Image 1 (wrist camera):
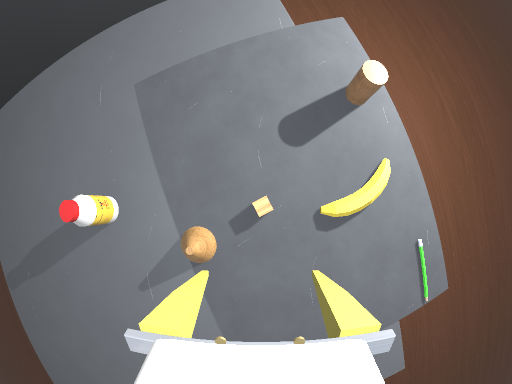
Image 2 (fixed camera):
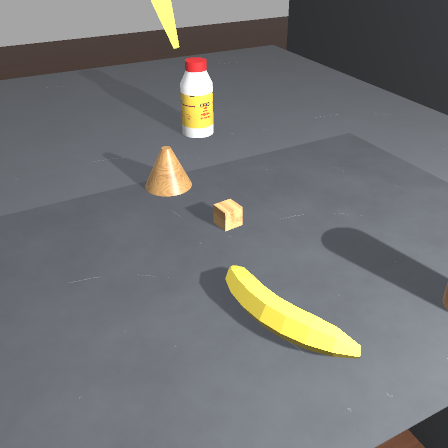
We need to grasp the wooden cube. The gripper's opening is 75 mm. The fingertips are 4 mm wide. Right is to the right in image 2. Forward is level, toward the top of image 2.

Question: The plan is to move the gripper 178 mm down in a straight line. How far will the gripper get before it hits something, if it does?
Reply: All the way
